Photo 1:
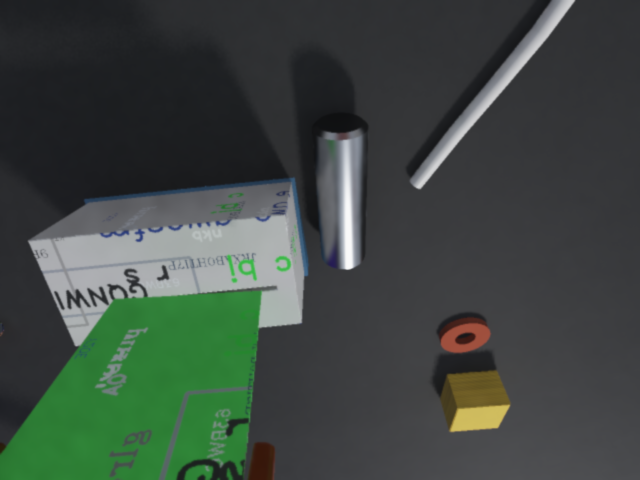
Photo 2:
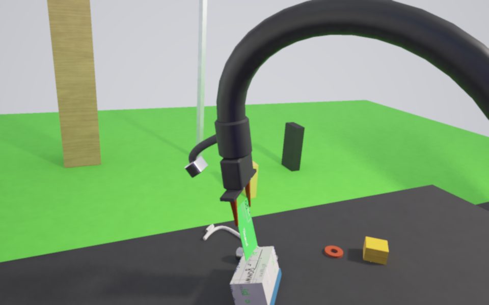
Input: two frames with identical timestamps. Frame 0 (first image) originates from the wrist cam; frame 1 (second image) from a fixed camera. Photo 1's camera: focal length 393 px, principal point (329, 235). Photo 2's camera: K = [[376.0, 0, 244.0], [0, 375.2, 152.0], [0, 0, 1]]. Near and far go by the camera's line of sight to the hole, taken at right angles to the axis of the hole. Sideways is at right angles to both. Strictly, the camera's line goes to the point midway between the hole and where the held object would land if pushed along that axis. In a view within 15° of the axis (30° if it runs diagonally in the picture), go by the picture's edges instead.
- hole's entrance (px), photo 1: (210, 294)
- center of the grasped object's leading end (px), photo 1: (189, 295)
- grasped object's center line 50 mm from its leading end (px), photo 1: (147, 397)
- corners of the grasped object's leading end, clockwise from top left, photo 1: (118, 298), (258, 290), (258, 292), (118, 300)
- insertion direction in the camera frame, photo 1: [-0.03, -0.40, 0.91]
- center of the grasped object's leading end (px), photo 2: (251, 253)
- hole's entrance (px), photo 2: (258, 258)
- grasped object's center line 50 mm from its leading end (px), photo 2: (245, 224)
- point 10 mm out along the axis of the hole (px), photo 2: (257, 253)
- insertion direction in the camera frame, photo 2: [0.22, 0.94, 0.26]
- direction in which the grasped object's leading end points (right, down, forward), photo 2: [0.20, 0.96, 0.19]
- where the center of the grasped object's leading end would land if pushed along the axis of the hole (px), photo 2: (253, 260)
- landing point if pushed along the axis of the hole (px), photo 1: (198, 278)

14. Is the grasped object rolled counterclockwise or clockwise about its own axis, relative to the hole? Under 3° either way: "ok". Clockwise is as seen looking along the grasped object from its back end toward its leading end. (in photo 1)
clockwise

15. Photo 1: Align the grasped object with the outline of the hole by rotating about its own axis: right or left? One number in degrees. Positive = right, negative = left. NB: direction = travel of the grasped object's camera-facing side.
-6

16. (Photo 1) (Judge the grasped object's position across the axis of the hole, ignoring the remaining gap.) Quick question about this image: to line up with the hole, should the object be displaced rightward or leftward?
It should be displaced rightward.

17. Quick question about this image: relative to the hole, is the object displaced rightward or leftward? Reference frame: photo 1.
It's displaced leftward.

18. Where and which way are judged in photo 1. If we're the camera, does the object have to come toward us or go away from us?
away from us

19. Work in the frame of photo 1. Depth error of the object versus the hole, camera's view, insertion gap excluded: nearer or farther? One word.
nearer

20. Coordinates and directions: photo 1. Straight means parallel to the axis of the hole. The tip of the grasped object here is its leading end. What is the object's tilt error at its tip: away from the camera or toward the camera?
The tip is off by 2° away from the camera.

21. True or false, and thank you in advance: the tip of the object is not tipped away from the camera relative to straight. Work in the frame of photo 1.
False

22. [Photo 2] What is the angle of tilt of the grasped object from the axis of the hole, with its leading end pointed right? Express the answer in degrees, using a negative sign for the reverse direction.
-1

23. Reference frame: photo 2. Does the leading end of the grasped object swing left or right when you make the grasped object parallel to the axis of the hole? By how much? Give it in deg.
right, 1°
